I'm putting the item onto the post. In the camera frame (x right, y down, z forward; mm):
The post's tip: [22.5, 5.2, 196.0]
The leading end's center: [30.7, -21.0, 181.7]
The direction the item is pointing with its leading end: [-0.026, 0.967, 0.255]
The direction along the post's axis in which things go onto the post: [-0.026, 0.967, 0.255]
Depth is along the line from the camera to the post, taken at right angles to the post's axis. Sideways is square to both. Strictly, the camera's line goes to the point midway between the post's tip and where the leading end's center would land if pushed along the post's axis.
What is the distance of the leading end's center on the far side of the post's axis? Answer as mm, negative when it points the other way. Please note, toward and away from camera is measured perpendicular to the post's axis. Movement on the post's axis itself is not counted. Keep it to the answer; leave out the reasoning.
-6

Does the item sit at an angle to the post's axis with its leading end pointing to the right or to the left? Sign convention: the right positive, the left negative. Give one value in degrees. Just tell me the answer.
0

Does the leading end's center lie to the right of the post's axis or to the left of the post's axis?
Right
